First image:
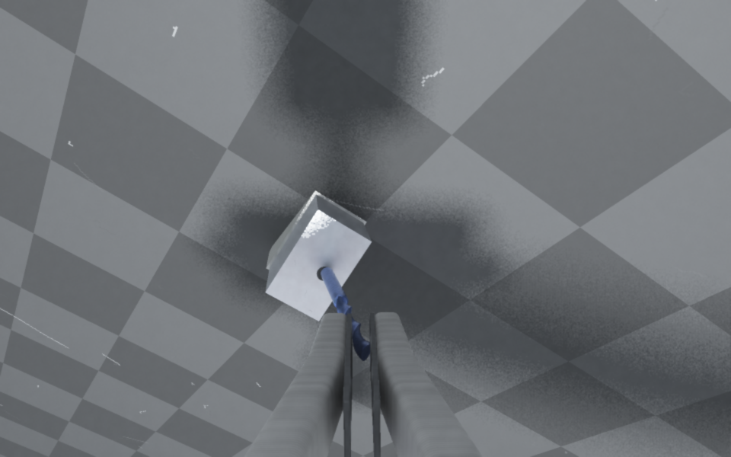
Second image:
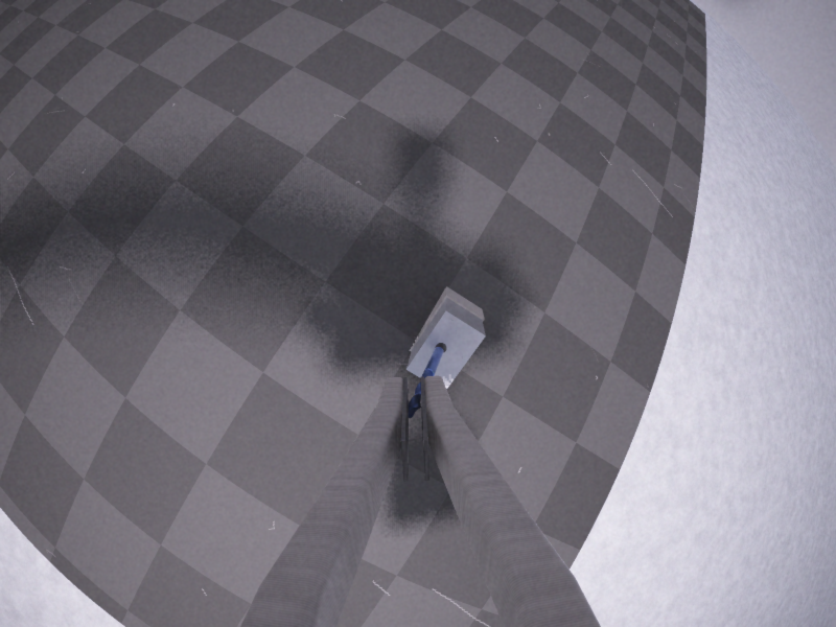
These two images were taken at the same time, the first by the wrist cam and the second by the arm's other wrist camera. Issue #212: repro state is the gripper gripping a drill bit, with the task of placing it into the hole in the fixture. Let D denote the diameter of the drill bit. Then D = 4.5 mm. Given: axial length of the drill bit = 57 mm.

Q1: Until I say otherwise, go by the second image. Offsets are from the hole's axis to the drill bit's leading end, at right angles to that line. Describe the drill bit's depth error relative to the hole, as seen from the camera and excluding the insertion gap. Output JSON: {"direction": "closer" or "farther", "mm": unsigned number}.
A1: {"direction": "farther", "mm": 1}
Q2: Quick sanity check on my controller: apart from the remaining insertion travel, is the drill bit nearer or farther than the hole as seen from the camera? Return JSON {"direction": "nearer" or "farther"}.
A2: {"direction": "farther"}
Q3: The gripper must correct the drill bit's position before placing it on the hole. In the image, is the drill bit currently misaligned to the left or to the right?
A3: To the left
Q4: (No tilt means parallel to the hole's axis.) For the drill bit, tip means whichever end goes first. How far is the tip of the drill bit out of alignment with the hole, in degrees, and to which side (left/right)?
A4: 7 degrees, right
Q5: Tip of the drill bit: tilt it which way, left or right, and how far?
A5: 7° to the left
